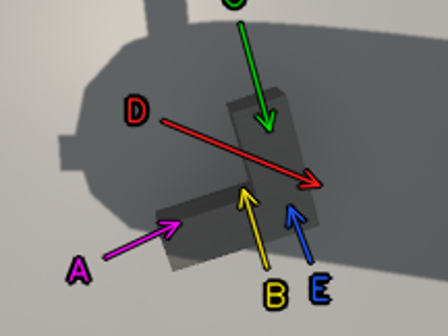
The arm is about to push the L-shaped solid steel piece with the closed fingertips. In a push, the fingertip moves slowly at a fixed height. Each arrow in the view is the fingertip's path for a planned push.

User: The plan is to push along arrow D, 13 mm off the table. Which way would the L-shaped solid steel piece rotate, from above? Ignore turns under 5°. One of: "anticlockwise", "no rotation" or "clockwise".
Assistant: clockwise
